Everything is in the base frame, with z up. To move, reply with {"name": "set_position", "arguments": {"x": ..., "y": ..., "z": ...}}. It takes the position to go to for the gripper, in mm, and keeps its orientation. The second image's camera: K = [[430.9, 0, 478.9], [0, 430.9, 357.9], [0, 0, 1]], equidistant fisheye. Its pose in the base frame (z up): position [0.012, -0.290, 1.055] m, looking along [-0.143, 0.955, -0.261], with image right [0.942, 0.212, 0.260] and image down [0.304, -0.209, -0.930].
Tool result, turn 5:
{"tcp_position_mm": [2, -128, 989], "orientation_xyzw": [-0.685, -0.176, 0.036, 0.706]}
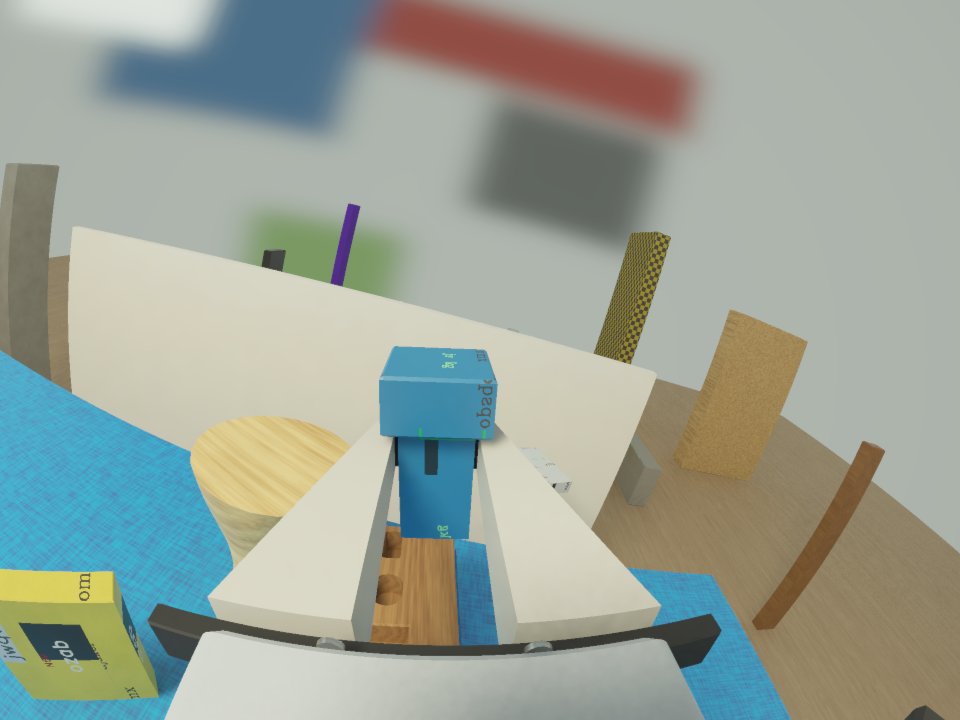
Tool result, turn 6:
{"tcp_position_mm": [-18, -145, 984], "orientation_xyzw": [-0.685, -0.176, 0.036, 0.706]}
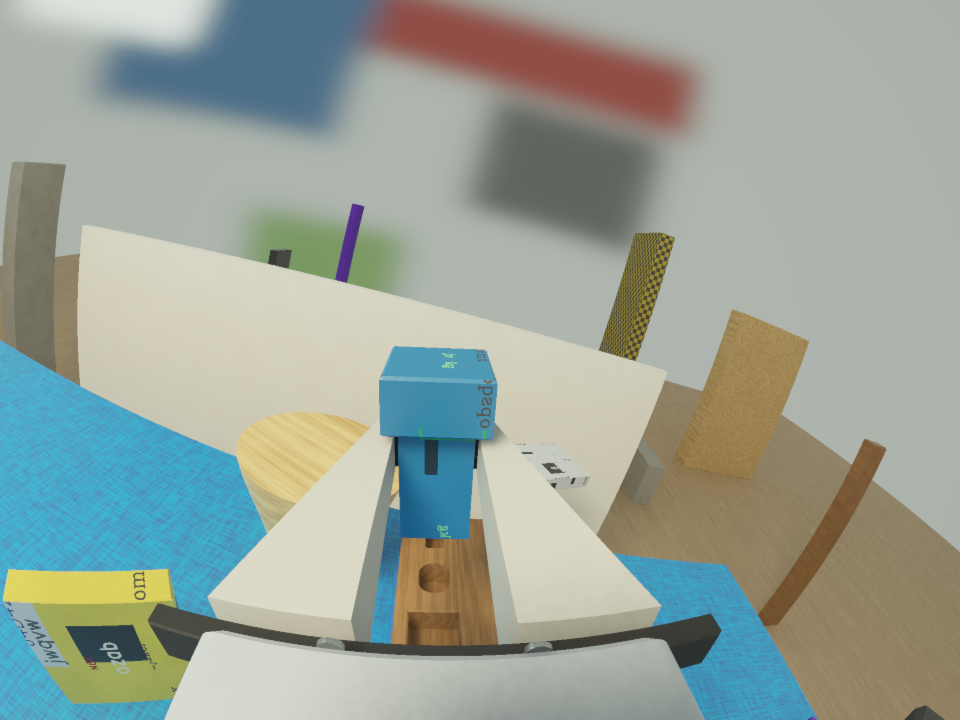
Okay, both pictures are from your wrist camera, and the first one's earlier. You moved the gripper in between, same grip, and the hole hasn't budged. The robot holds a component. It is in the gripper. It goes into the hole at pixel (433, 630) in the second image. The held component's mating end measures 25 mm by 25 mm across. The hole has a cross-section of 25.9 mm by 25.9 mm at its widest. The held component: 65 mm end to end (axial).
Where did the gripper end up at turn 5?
[2, -128, 989]
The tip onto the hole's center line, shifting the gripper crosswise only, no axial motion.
{"name": "set_position", "arguments": {"x": -18, "y": -145, "z": 984}}
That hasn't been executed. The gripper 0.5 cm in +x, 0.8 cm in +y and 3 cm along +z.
{"name": "set_position", "arguments": {"x": -13, "y": -137, "z": 1014}}
